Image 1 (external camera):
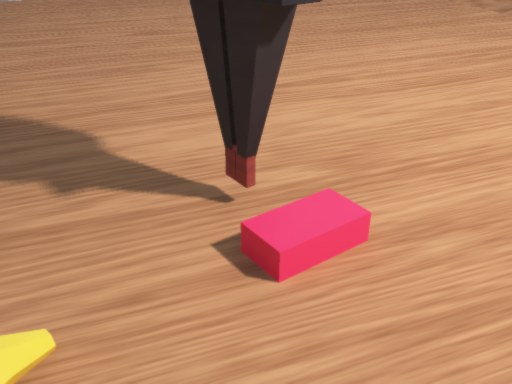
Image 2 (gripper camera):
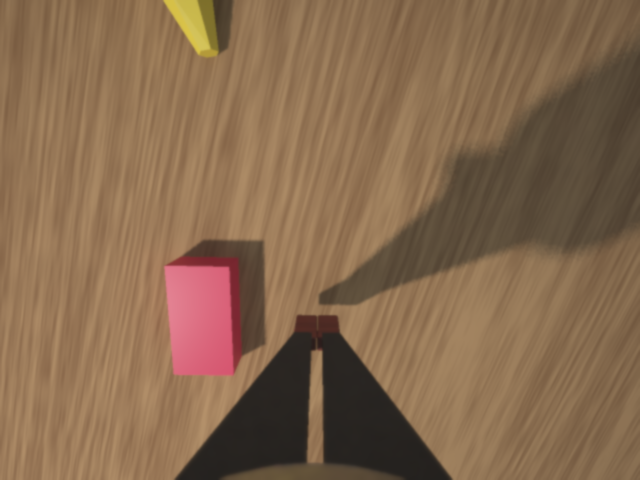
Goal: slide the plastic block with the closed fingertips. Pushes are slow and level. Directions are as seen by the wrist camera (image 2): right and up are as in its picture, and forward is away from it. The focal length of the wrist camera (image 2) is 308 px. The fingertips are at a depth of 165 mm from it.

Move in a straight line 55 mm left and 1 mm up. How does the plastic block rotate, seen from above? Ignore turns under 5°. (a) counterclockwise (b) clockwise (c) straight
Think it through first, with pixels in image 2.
The push goes from (317, 320) to (213, 318).
In image 2, it goes mostly left.
The center of mass is at (206, 315). Projected to the push's height, it's at (203, 318).
The push's line passes through the center of mass.
Pushing left, through the center of mass, slides it with almost no turn.
Answer: c

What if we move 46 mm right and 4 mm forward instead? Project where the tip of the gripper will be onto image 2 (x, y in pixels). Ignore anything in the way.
(400, 318)

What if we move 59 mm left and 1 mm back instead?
(206, 321)

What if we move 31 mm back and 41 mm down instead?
(316, 433)

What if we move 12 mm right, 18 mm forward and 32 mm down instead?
(337, 365)
